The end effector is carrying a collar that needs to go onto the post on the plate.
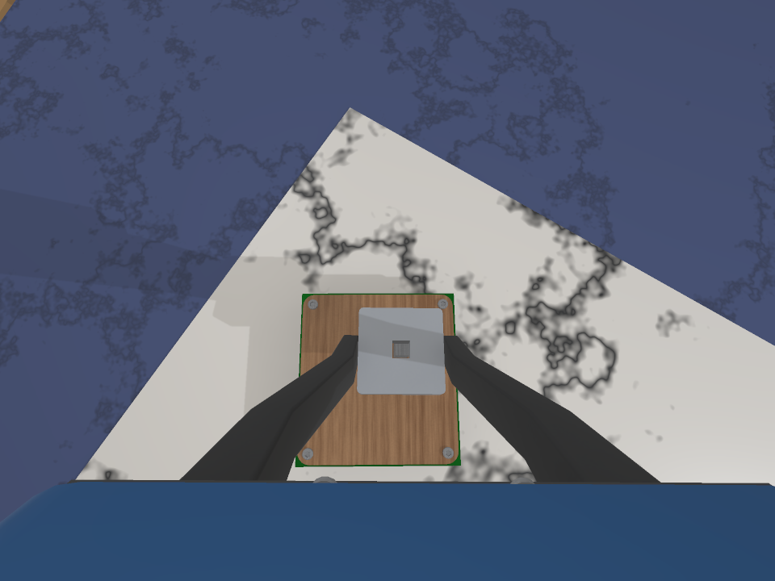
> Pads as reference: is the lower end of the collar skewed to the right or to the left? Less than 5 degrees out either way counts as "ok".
ok
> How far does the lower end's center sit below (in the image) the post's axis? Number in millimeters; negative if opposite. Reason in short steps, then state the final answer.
Lower end at (400, 352), post at (402, 348)
Gap along the axis ≈ 5.7 mm
Pushed straight on, it lands at (399, 352)
Its miss has a component of 4.8 px toward the bottom of the picture
Scale that way ≈ 2.16 px/mm
Offset = 4.8 / 2.16 = 2.2 mm
Answer: 2.2
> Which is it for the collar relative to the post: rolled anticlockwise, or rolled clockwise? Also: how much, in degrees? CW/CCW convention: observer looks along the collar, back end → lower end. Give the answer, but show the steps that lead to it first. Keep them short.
Across its lower end, its midline runs from (358, 351) to (441, 352)
Matched to the post, that would run from (358, 352) to (441, 351)
So it's rolled about 1° clockwise
Answer: 1 degree clockwise
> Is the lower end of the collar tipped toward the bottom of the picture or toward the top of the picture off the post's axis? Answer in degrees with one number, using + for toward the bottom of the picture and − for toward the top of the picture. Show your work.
Lower end at (400, 352)
10 mm back along its center line: (401, 348)
If it were straight, that would be at (401, 350)
The difference has a component of 2.3 px toward the top of the picture
At about 2.35 px/mm, that's 2.3 / 2.35 = 1.0 mm
Its back end leans asin(1.0 / 10) = 6° that way, so its lower end points toward the bottom of the picture
Answer: 6
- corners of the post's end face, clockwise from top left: (394, 340), (409, 340), (409, 355), (395, 355)
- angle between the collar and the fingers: 28 degrees
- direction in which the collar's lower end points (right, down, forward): [-0.02, 0.31, 0.95]
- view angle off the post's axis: 5 degrees
